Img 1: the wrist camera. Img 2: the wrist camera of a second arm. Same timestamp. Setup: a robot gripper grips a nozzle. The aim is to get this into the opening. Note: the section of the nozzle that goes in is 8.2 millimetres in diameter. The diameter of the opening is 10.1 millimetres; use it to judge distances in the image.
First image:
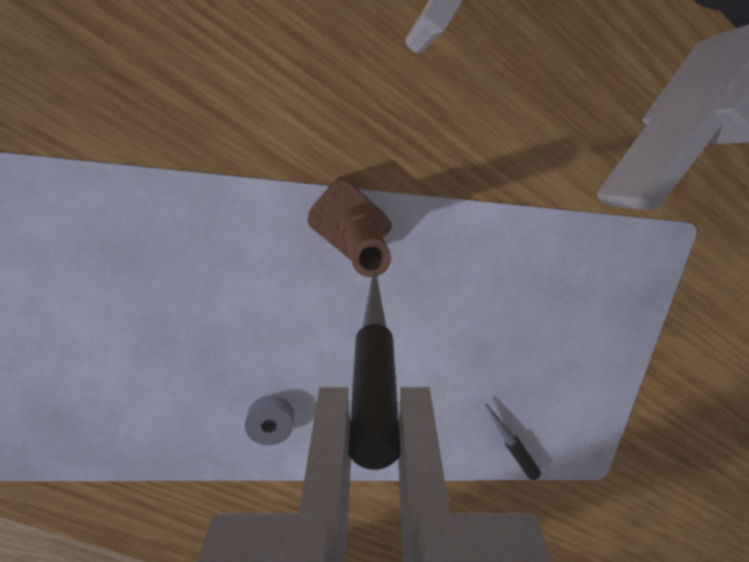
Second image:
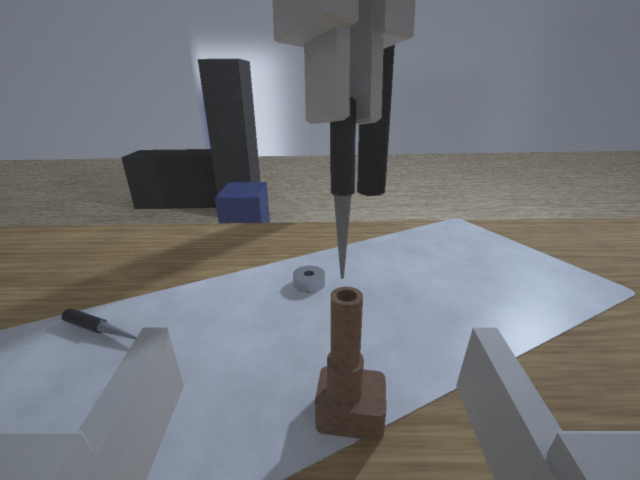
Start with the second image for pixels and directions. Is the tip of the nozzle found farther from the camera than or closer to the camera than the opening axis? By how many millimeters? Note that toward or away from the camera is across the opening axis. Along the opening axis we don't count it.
Farther, 3 mm
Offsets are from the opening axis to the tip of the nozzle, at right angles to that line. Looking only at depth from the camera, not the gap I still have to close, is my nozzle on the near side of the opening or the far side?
It's on the far side.
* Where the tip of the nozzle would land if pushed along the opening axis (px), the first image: x=372, y=266
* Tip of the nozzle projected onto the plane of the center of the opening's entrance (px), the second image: x=342, y=292
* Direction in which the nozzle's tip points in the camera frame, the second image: [0.01, 0.97, 0.23]
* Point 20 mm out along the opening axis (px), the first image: x=377, y=274
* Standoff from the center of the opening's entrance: 8 mm
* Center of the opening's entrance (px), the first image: x=371, y=258
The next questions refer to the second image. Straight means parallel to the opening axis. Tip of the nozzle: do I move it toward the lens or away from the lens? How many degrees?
Away from the lens, 12°
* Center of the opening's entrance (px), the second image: x=346, y=295
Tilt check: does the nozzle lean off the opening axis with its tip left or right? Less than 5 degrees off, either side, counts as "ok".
ok
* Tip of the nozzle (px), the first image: x=374, y=273
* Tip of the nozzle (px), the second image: x=342, y=278
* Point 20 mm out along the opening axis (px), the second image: x=347, y=259
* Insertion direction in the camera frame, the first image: [-0.12, -0.33, 0.94]
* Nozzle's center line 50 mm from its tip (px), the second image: x=342, y=172
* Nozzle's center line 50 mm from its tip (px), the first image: x=374, y=359
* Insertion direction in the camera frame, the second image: [0.01, 0.90, 0.43]
